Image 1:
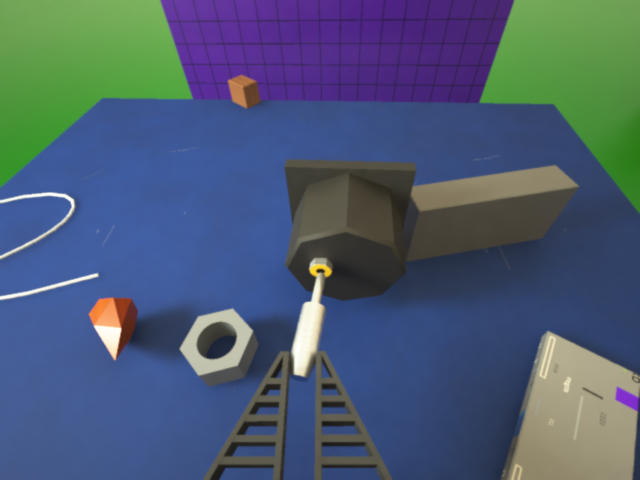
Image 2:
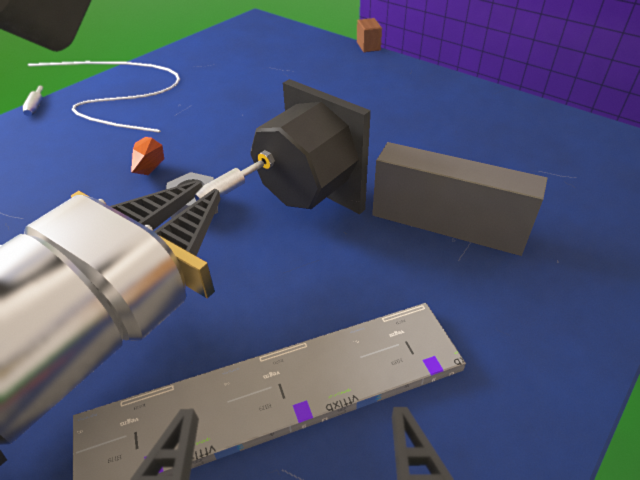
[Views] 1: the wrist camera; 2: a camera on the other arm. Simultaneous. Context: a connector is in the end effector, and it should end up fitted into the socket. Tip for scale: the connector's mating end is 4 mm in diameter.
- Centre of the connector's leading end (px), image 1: (321, 274)
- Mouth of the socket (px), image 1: (320, 271)
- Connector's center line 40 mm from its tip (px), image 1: (303, 358)
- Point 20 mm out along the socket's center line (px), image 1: (316, 309)
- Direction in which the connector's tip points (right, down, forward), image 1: [0.18, -0.75, 0.64]
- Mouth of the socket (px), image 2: (263, 161)
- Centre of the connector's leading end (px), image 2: (262, 162)
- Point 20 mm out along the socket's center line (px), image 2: (240, 176)
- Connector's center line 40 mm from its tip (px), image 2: (208, 193)
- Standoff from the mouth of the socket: 2 mm
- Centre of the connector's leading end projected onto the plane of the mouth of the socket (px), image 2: (264, 161)
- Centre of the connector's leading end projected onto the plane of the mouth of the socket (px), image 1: (322, 271)

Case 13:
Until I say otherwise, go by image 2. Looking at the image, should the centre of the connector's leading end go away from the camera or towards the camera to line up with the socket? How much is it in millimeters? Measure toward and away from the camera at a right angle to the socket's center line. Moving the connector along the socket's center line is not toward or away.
Away, 1 mm

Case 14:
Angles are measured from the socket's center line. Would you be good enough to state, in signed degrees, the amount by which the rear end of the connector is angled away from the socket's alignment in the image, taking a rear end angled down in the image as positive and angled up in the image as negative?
-3°

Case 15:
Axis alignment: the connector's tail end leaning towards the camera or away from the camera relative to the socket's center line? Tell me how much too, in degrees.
Away, 4°

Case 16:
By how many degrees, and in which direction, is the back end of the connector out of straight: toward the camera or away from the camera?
4°, away from the camera
